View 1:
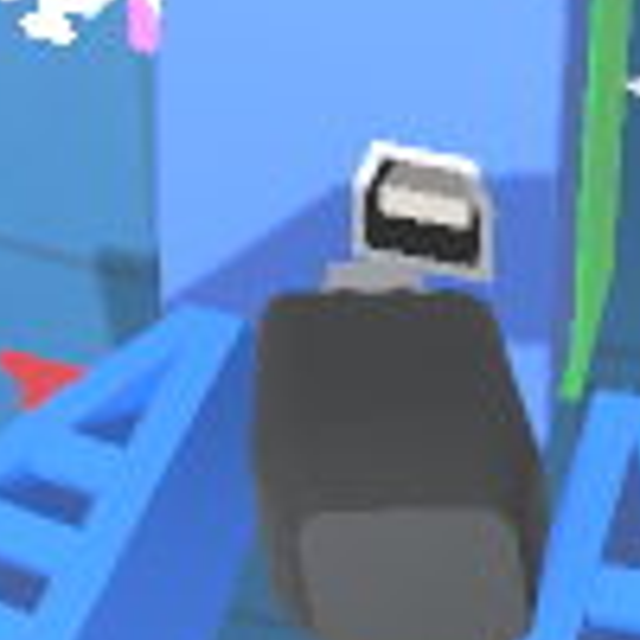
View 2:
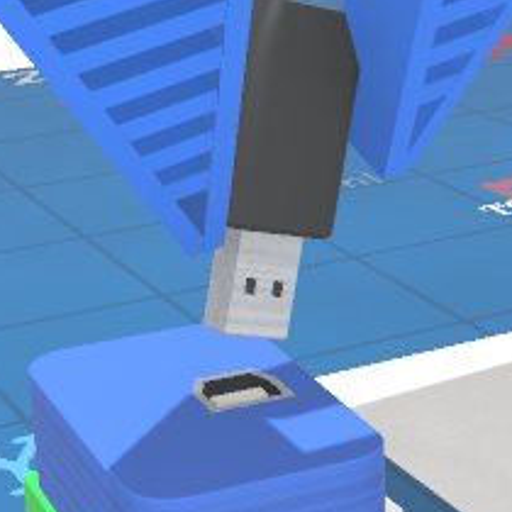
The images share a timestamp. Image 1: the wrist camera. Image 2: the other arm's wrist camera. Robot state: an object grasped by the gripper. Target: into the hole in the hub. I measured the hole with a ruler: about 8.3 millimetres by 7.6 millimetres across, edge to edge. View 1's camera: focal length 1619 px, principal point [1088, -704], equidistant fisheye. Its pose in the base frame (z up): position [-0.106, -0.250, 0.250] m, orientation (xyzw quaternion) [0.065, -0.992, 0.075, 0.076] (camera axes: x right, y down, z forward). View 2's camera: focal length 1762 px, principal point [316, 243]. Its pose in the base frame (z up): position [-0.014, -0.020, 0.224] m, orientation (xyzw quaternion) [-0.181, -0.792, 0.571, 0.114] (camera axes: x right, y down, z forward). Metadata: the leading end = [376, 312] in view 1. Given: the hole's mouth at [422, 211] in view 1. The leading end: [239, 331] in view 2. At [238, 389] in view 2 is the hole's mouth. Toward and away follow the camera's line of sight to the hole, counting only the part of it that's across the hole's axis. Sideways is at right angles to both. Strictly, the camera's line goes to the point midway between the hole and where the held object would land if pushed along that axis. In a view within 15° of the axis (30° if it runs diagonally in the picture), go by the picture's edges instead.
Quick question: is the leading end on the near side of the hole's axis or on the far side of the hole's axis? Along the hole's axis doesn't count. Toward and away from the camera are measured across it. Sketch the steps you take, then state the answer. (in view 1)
View 1: leading end at [376, 312], hole at [422, 211]
View 2: leading end at [239, 331], hole at [238, 389]
Let g be the gap along the axis, d the offset away from view 1's camera, and s the offset to the right in view 1
s ≈ 0.6 mm
In view 1 it looks 7.9 mm out along the axis: 0.47 g + 0.88 d = 7.9
In view 2 it looks 6.5 mm out along the axis: 0.92 g - 0.4 d - 0.02 s = 6.5
Solving: g = 8.9 mm, d = 4.2 mm
Answer: Far side
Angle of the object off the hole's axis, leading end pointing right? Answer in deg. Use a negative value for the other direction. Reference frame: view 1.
-11
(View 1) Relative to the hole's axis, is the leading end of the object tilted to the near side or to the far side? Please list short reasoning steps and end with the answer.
Leading end at [376, 312]
30 mm back along its center line: [403, 518]
If it were straight, that would be at [241, 559]
The difference has a component of 97.1 px to the near side
At about 13.73 px/mm, that's 97.1 / 13.73 = 7.1 mm
Its tail end leans asin(7.1 / 30) = 14° that way, so its leading end points to the far side
Answer: Far side
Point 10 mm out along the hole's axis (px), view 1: [388, 270]
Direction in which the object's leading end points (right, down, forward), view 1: [-0.44, 0.23, 0.87]
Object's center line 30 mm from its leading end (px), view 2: [283, 68]
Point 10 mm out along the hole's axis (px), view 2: [234, 309]
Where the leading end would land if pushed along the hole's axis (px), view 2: [242, 403]
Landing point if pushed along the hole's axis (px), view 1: [406, 258]
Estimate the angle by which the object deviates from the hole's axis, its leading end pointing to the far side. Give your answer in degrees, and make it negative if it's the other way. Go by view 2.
-13
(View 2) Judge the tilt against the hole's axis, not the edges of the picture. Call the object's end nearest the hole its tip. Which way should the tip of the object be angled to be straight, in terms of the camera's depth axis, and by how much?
Away from the camera, 13°
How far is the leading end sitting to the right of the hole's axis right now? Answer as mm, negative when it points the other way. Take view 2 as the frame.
0.5
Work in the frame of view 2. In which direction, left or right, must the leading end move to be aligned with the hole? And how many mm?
Left, 0.5 mm
